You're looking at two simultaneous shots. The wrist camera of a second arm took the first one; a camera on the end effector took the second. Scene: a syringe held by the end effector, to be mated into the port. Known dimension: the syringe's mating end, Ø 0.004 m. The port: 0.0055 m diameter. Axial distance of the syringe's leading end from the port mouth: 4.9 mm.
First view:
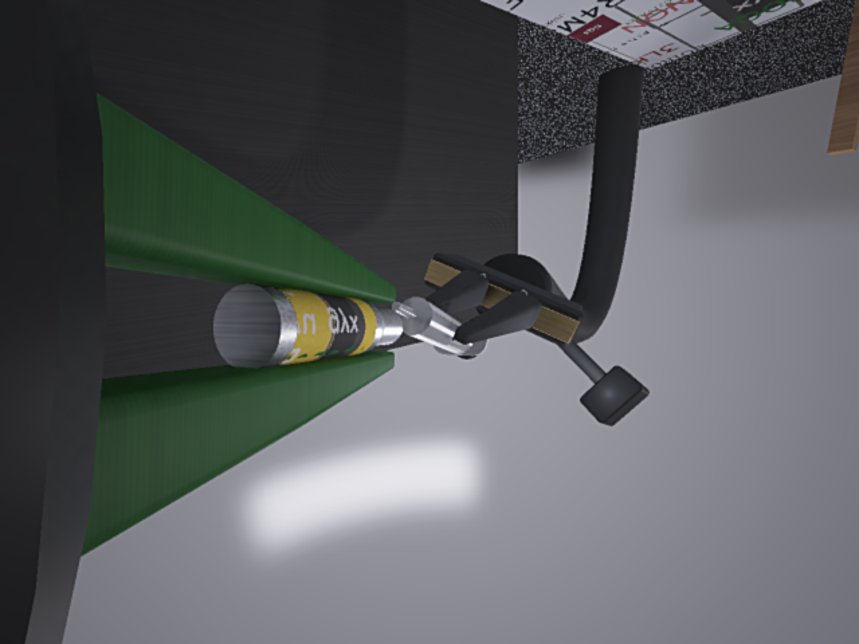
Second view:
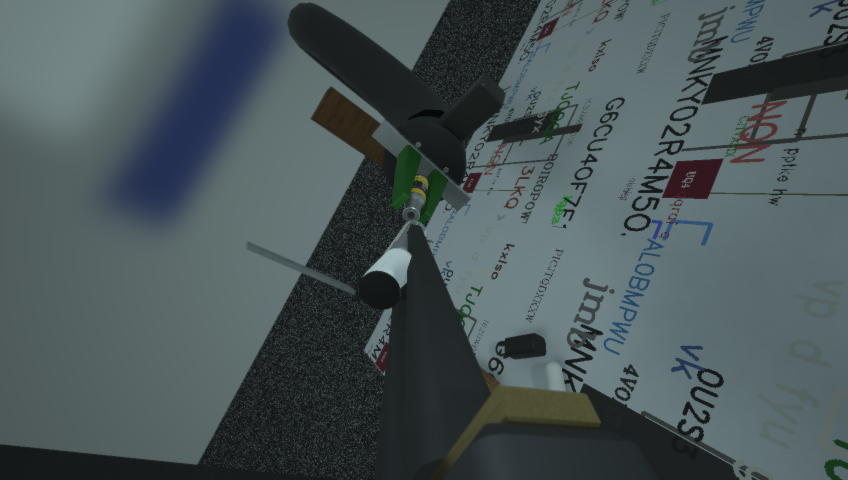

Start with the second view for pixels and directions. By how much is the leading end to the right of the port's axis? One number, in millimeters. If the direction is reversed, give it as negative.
6.6

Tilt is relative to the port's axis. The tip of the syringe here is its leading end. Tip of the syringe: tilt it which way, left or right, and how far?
7° to the left

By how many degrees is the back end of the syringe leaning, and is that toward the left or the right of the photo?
7°, toward the left.

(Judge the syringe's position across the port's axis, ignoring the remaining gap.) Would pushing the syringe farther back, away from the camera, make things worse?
Yes

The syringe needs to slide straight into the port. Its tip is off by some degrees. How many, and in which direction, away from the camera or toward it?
9 degrees, away from the camera.
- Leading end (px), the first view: [395, 306]
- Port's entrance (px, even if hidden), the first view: [386, 326]
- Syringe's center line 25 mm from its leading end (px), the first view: [423, 321]
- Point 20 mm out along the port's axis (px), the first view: [408, 326]
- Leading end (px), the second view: [419, 223]
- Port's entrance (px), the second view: [411, 215]
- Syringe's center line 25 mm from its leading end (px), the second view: [411, 237]
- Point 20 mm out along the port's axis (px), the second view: [407, 230]
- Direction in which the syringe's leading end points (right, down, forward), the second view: [0.18, -0.36, 0.91]
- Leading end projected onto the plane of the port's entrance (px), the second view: [419, 220]
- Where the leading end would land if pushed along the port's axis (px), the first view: [389, 305]
